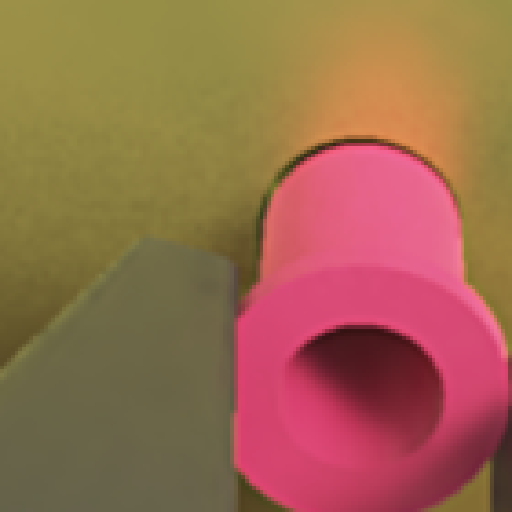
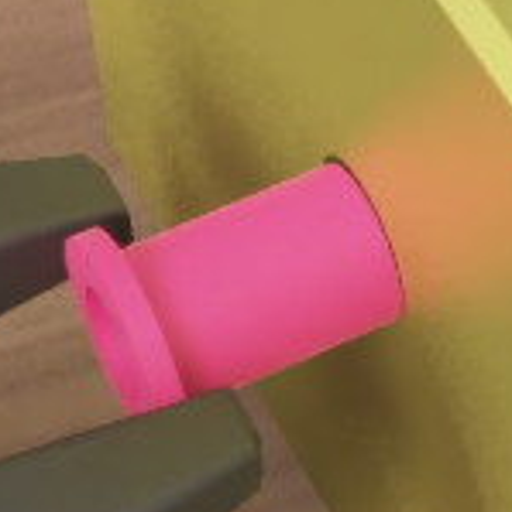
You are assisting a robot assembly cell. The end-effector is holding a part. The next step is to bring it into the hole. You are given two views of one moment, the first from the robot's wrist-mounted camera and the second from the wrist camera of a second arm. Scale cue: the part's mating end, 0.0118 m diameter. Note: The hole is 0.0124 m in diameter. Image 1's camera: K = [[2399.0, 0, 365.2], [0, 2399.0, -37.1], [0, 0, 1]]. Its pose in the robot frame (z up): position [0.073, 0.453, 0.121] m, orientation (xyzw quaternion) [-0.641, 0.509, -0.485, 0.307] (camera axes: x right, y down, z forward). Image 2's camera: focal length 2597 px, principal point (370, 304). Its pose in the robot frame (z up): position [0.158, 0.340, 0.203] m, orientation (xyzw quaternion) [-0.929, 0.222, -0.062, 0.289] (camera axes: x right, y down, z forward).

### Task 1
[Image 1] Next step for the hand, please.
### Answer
It's lined up and straight, so push it straight in.
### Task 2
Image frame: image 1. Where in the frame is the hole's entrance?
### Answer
(359, 229)
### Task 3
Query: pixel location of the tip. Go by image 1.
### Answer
(362, 233)
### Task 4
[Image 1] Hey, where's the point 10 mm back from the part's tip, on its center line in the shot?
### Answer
(361, 315)
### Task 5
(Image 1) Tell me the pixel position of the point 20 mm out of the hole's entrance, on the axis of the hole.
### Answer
(358, 404)
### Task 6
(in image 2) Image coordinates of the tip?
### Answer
(362, 241)
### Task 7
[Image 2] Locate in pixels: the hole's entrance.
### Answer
(362, 237)
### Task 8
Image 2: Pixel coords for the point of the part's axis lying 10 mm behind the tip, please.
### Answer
(231, 297)
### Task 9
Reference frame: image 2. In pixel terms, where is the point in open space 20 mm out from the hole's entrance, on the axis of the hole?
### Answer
(97, 349)
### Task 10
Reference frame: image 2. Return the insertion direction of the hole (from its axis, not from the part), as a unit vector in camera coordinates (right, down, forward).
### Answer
[0.89, -0.39, 0.25]
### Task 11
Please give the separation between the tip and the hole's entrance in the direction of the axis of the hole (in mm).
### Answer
0.2
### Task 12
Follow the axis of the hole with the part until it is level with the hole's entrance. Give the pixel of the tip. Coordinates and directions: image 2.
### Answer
(364, 240)
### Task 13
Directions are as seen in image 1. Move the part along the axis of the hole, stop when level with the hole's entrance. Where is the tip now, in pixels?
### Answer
(362, 232)
